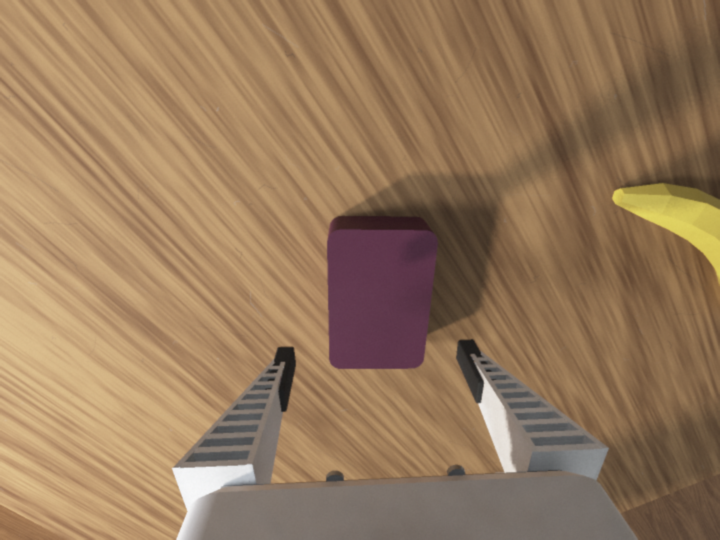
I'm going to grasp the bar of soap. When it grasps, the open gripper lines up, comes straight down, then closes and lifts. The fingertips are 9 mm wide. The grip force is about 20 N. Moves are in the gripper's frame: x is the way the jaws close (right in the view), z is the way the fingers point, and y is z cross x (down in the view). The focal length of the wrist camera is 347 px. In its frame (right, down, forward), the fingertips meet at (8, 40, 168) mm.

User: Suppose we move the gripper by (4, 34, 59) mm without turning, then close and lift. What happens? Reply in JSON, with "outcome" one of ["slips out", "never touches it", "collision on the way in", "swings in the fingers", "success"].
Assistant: {"outcome": "success"}

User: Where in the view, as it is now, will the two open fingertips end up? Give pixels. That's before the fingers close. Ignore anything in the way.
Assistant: (318, 340) and (433, 336)

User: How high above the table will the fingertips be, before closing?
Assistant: 9 mm

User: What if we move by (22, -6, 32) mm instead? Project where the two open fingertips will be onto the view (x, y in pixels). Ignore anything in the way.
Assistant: (341, 308) and (479, 303)

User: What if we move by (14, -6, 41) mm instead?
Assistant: (328, 301) and (461, 296)

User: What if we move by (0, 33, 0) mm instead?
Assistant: (301, 407) and (450, 400)

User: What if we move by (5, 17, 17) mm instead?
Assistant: (312, 361) and (454, 355)

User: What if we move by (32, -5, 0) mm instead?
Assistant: (361, 344) and (523, 338)

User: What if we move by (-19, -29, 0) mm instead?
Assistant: (246, 305) and (420, 299)

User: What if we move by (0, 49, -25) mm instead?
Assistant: (298, 473) and (462, 465)
